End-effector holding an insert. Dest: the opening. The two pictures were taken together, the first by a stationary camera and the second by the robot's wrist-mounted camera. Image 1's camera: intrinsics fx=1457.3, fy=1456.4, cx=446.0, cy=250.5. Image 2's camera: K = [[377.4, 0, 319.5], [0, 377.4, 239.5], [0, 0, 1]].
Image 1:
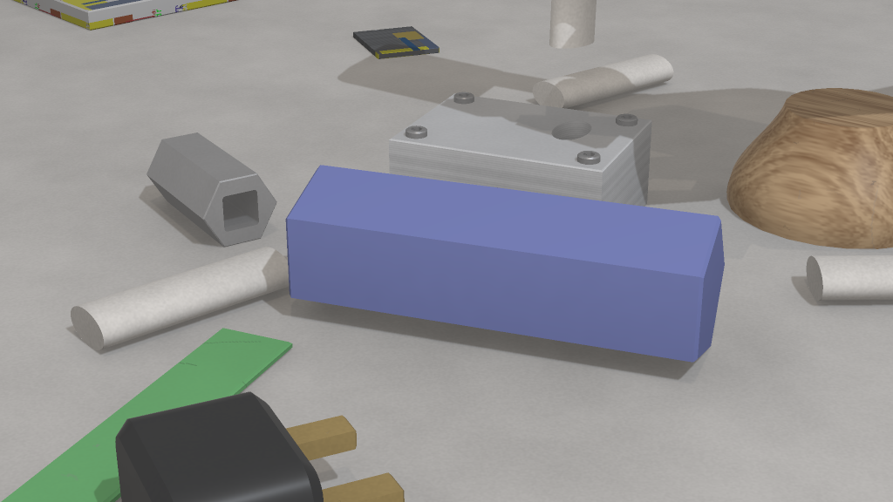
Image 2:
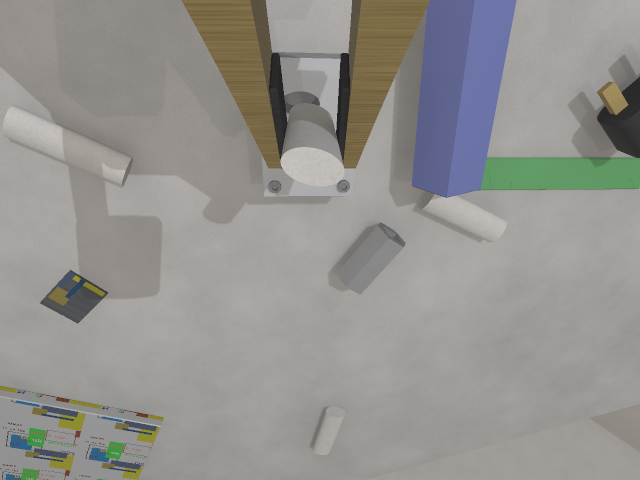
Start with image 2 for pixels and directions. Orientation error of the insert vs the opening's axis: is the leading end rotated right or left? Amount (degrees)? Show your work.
Leading end at [311, 117]
50 mm back along its center line: [312, 165]
If it were straight, that would be at [324, 165]
The difference has a component of 11.5 px left
At about 4.09 px/mm, that's 11.5 / 4.09 = 2.8 mm
Its back end leans asin(2.8 / 50) = 3° that way, so its leading end points right
=> 3° right

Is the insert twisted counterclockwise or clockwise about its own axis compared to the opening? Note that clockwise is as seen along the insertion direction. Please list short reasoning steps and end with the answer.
Across its leading end, its midline runs from [289, 111] to [332, 123]
Matched to the opening, that would run from [289, 117] to [332, 118]
So it's rolled about 13° clockwise
=> Clockwise

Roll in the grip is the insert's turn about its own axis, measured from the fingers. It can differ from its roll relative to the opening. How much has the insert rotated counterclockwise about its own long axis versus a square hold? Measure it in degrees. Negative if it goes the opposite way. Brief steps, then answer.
Across its leading end, its midline runs from [289, 111] to [332, 123]
Square in the fingers, that would run from [289, 117] to [332, 117]
So it's rolled about 15° clockwise
=> -15

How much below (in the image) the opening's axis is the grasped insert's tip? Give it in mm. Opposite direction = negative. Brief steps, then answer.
Leading end at [311, 117], opening at [300, 103]
Gap along the axis ≈ 24.9 mm
Pushed straight in, it lands at [307, 103]
Its miss has a component of 0.3 px up in the image
Scale that way ≈ 2.53 px/mm
Offset = 0.3 / 2.53 = 0.1 mm
=> -0.1
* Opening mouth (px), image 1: [571, 130]
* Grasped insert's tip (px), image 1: [571, 42]
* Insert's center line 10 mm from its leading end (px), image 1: [573, 4]
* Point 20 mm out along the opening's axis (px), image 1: [574, 58]
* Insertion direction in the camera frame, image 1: [0.00, 0.91, 0.41]
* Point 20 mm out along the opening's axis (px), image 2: [302, 114]
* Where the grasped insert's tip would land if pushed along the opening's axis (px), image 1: [568, 133]
